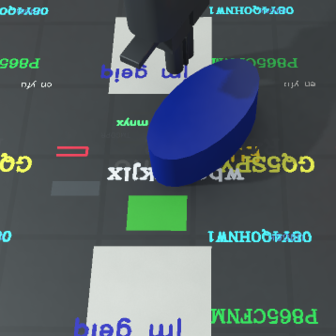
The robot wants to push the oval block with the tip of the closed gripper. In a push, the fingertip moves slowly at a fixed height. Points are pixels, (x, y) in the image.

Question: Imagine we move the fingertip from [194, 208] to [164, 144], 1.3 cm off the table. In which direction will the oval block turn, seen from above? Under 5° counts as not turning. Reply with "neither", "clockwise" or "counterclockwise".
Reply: clockwise
